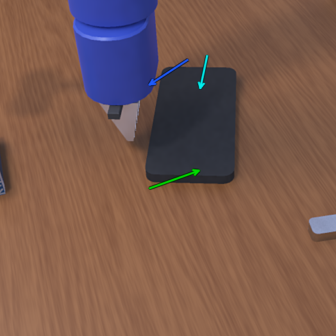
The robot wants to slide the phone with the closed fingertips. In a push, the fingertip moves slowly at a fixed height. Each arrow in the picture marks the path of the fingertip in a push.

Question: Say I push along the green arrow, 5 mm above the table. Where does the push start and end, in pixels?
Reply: From [149, 188] to [198, 170]

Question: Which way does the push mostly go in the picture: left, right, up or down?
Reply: right

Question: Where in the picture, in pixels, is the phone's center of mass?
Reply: [194, 119]

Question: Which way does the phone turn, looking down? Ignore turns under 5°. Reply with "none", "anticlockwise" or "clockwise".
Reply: anticlockwise
